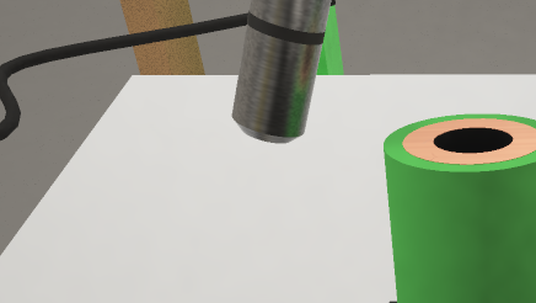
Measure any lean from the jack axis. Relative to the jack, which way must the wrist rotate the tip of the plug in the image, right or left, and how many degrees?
Right, 18.2 degrees
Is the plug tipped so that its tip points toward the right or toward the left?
Its tip points toward the left.
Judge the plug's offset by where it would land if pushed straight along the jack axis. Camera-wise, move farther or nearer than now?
Nearer
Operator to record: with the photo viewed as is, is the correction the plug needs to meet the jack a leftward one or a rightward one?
Rightward
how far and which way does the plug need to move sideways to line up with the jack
18.0 mm right
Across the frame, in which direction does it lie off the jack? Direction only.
left
